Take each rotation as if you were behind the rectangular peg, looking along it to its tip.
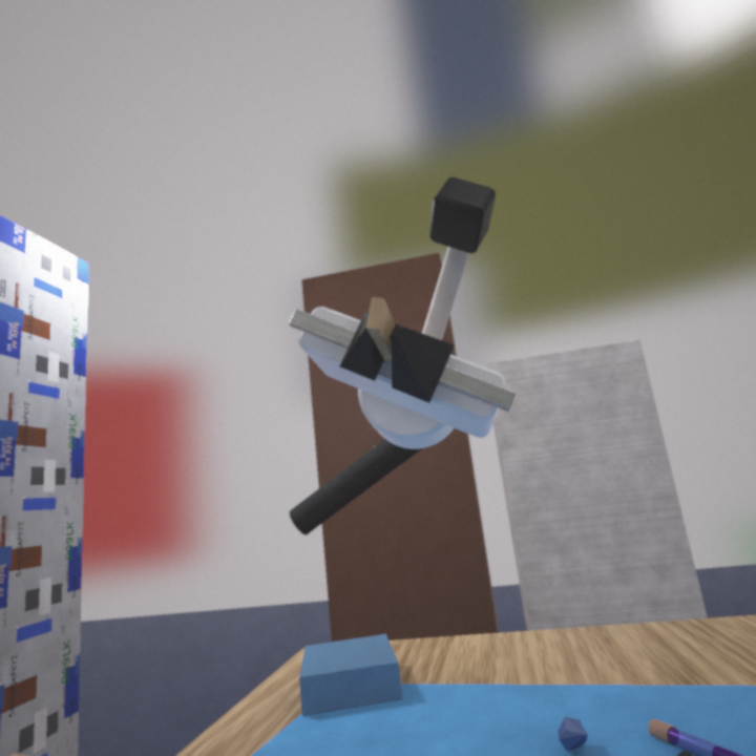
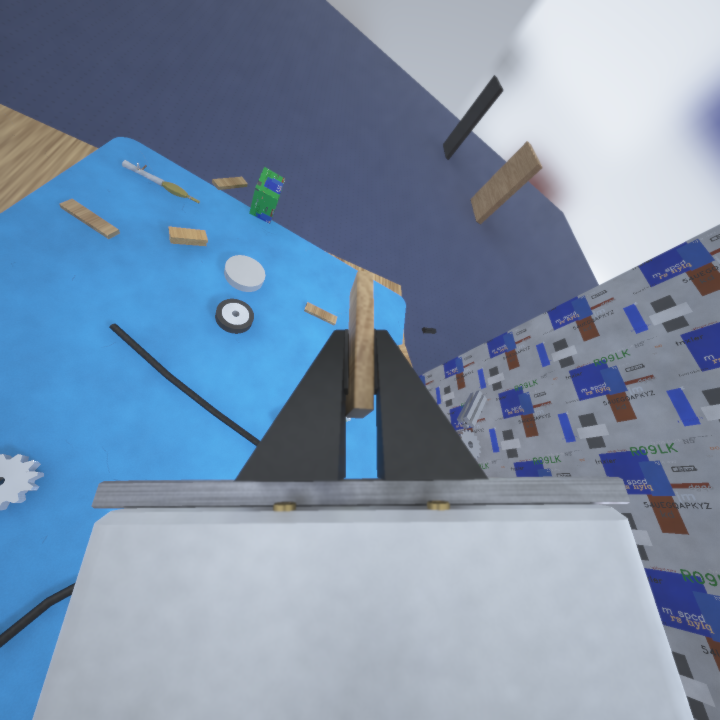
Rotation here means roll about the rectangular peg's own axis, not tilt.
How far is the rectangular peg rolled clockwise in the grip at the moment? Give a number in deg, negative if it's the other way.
14

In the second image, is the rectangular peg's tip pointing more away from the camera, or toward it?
Away
